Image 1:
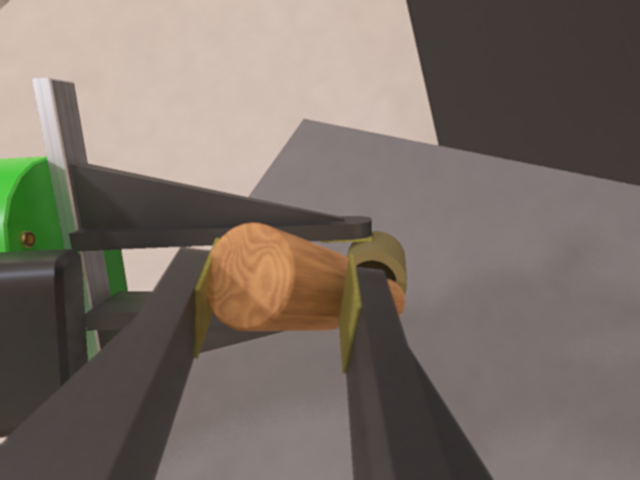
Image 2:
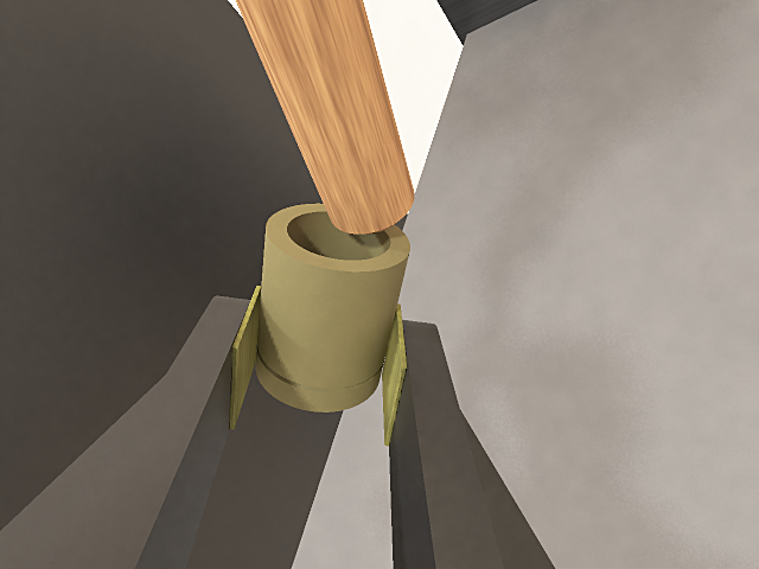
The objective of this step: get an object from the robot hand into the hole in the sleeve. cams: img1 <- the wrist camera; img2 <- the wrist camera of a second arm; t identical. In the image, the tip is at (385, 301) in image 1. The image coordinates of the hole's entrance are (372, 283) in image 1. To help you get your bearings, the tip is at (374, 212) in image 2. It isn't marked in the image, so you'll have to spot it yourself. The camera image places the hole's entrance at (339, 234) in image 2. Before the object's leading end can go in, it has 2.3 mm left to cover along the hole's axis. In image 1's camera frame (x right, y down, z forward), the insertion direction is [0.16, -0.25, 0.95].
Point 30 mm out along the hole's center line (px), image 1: (365, 330)
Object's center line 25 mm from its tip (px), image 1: (352, 295)
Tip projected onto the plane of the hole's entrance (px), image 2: (371, 227)
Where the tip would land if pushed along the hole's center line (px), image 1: (386, 298)

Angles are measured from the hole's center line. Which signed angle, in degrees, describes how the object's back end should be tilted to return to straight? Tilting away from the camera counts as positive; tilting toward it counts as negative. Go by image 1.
+23°

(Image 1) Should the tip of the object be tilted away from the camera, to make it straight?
No

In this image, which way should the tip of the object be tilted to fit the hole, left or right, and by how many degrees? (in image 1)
Left, 19 degrees

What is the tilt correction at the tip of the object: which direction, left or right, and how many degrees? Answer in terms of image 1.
Left, 19°

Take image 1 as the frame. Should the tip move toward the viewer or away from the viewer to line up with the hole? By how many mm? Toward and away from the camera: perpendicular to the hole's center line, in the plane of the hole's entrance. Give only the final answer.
Toward, 3.9 mm

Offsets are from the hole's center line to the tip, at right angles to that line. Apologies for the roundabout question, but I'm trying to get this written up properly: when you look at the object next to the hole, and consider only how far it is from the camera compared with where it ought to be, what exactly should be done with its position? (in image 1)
Move it closer to the camera

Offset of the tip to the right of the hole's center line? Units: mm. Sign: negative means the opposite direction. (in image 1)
4.3

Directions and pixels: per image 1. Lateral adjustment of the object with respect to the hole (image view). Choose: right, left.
Left

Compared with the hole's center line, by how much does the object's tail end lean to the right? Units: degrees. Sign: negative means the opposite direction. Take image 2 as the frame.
-24

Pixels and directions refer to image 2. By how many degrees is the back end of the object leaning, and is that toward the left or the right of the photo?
24°, toward the left.
